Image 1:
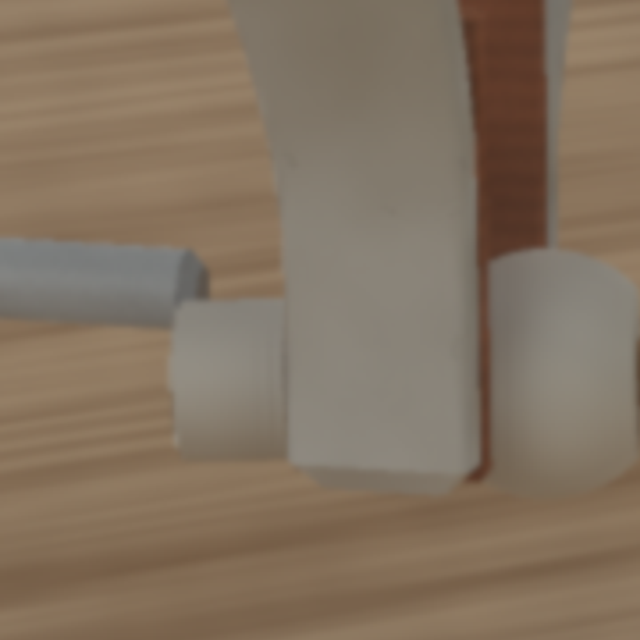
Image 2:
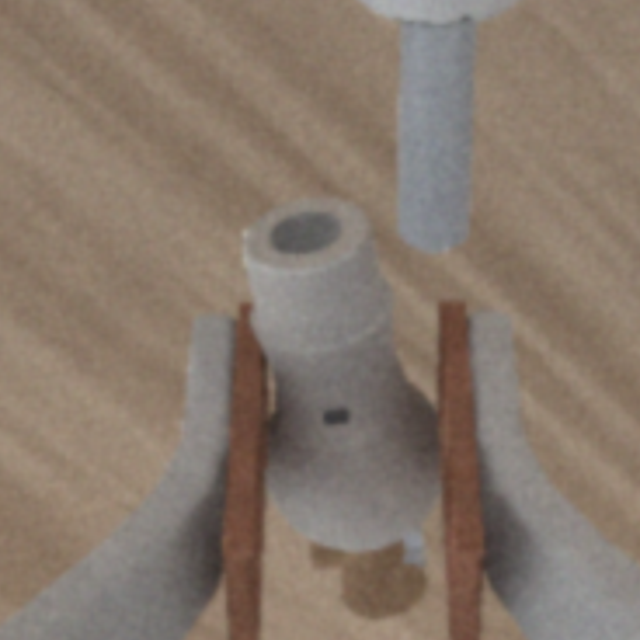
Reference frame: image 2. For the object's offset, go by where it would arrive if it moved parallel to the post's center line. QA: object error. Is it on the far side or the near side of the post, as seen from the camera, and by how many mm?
Far side, 3.5 mm

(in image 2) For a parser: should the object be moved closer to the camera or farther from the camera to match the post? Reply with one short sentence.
It should be moved closer to the camera.

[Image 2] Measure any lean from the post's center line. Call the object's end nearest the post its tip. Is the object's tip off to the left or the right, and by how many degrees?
The left, 9°

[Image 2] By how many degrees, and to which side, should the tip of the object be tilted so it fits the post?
9° to the right

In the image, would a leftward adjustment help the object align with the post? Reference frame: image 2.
No

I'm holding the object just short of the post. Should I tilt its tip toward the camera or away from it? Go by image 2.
Toward the camera.

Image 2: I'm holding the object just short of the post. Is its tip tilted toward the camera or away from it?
Away from the camera.
